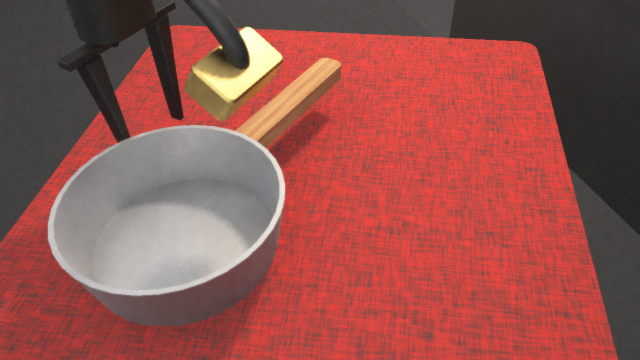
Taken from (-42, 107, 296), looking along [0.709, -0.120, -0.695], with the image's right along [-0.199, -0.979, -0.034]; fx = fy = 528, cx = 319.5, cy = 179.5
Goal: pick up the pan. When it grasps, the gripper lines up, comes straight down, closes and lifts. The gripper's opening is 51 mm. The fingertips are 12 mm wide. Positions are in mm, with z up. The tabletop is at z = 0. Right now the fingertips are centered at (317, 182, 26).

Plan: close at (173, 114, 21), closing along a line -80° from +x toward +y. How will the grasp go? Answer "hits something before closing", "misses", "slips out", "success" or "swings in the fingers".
swings in the fingers
